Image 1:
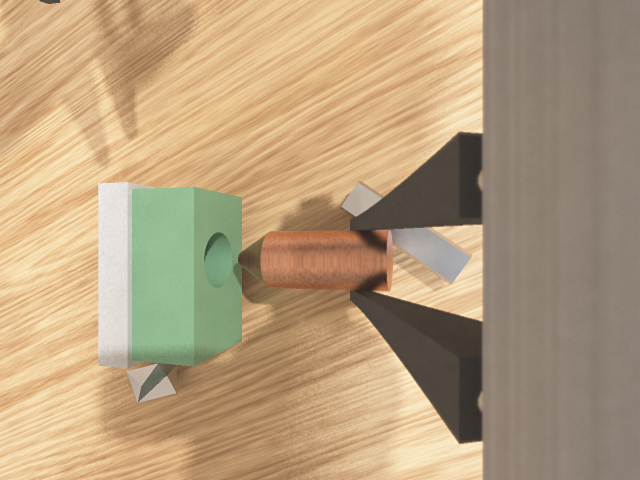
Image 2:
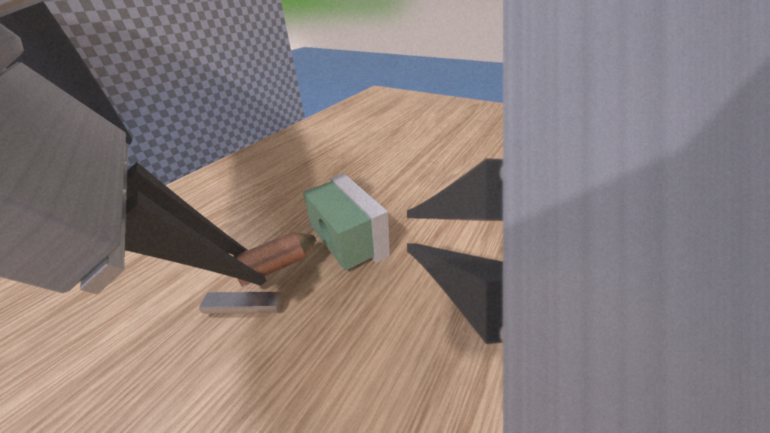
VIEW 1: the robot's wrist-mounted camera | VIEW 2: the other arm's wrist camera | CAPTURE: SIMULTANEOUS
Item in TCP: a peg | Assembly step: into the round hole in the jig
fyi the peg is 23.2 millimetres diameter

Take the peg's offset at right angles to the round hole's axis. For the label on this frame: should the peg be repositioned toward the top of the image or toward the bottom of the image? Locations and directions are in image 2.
Top
